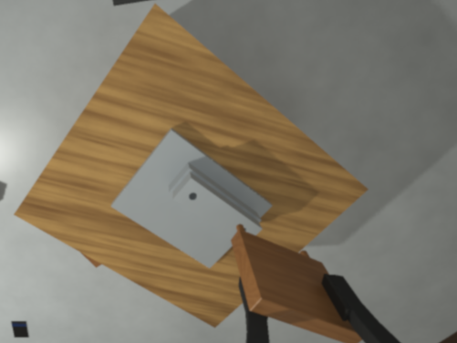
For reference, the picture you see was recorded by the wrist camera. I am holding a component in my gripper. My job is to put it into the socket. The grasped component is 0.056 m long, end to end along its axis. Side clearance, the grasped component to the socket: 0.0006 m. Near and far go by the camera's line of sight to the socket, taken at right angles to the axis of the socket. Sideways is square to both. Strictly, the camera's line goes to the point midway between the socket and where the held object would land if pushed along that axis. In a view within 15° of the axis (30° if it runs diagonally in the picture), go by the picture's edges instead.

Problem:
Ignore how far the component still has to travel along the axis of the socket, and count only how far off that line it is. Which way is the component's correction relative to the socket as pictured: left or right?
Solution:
Left
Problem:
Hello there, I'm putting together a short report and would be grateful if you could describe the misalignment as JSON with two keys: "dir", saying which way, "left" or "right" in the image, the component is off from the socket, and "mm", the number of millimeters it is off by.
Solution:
{"dir": "right", "mm": 24.9}
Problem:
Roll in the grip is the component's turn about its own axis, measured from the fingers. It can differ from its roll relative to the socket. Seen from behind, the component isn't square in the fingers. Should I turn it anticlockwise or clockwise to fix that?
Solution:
anticlockwise
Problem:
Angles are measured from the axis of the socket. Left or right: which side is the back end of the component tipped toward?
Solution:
Left
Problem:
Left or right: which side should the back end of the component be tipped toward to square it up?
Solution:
Right
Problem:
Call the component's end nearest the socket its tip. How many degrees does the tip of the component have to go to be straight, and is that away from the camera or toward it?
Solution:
4°, away from the camera
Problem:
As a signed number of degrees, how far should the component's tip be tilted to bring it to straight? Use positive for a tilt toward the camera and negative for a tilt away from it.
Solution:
-4°
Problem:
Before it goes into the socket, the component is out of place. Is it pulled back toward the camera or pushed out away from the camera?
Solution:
Pushed out
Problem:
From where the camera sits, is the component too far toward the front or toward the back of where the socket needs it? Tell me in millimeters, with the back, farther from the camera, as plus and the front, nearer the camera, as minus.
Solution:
+13.4 mm
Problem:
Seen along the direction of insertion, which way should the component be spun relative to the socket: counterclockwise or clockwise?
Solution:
It should be spun clockwise.
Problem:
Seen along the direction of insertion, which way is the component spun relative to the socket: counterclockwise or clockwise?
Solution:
It's spun counterclockwise.
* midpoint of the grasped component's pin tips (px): (272, 239)
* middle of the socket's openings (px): (218, 214)
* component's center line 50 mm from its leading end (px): (305, 311)
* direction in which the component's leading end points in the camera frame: [-0.01, -0.45, 0.90]
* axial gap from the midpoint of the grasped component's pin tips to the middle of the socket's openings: 28.8 mm
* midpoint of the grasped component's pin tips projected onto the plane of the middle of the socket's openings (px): (258, 215)
